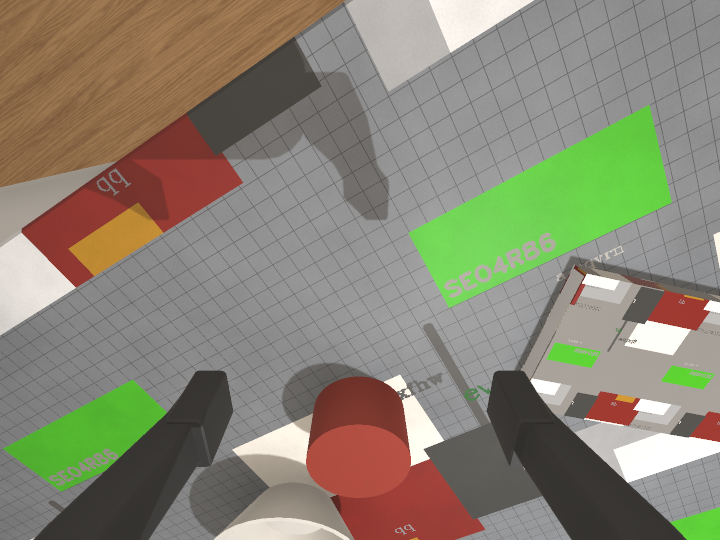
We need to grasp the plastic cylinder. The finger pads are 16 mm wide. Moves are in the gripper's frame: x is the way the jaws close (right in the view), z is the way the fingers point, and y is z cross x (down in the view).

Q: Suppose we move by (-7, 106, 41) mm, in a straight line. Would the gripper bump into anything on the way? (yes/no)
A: no

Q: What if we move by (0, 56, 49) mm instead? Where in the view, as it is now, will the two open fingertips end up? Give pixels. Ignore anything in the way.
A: (275, 408) and (444, 408)

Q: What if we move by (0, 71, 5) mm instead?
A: (257, 513) and (462, 513)

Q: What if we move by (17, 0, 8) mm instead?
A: (286, 376) and (529, 376)

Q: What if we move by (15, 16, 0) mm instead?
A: (278, 427) and (524, 427)
